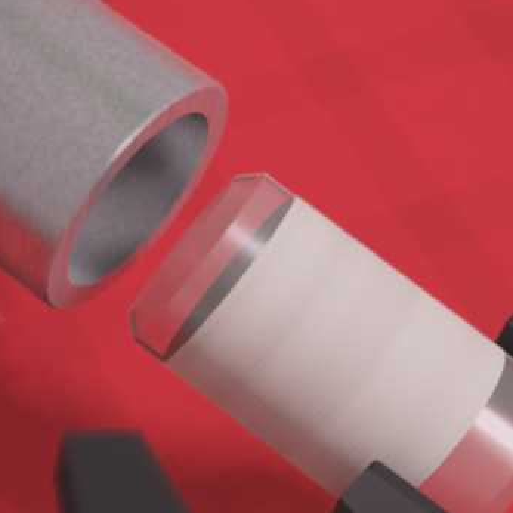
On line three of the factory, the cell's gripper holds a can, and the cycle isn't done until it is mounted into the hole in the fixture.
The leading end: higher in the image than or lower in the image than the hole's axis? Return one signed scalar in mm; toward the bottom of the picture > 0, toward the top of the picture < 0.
1.0
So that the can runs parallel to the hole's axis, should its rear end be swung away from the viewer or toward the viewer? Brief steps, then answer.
If it were straight, the can would be seen about 74° from end-on
It's seen about 93° from end-on
Its rear end leans 93 - 74 = 19° away from the viewer, so its leading end points toward the viewer
=> toward
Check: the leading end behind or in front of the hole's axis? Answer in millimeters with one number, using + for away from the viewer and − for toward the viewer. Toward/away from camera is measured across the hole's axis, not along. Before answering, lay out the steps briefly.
Leading end at (181, 244), hole at (139, 201)
Gap along the axis ≈ 7.6 mm
Pushed straight in, it lands at (124, 202)
Its miss has a component of 11.0 px toward the viewer
Scale that way ≈ 2.92 px/mm
Offset = 11.0 / 2.92 = 3.8 mm
=> -3.8
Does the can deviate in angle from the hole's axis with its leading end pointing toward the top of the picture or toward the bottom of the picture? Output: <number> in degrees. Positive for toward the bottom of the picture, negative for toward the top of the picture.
0
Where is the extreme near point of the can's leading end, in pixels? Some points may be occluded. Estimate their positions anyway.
(185, 247)
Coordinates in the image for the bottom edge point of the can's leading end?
(128, 311)
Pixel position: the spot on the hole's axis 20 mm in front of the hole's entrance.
(291, 314)
